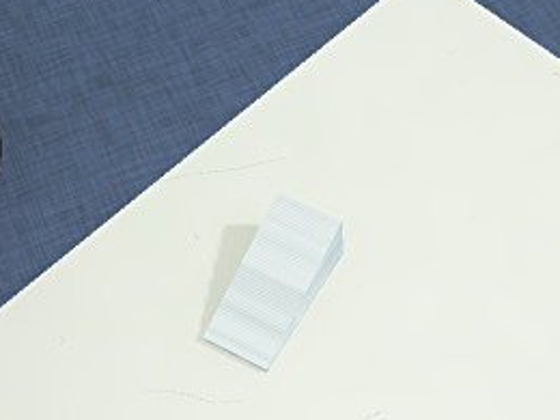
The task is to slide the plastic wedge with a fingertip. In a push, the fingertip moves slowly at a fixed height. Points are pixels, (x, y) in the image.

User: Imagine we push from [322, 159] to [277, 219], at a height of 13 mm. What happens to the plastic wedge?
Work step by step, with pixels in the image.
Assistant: In the image, it goes mostly down.
The center of mass is at [283, 270]. Projected to the push's height, it's at [282, 262].
The push's line passes left of the center of mass.
Pushing down, left of the center of mass, turns it counterclockwise.
Answer: It slides, and turns counterclockwise by about 10° (seen from above).
